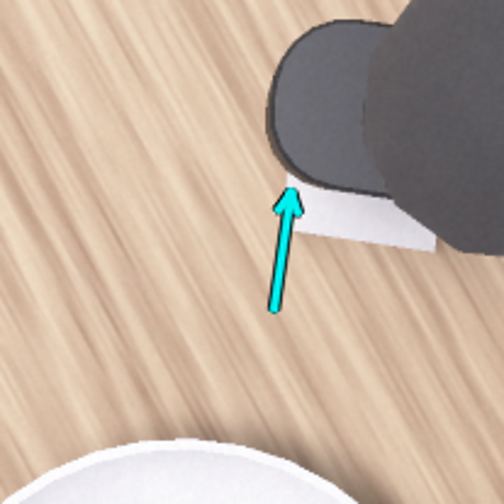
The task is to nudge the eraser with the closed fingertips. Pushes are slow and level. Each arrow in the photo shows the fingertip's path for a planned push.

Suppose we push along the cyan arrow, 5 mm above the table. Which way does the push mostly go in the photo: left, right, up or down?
up

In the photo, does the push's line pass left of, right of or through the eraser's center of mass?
Left of it

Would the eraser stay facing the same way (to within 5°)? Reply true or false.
false
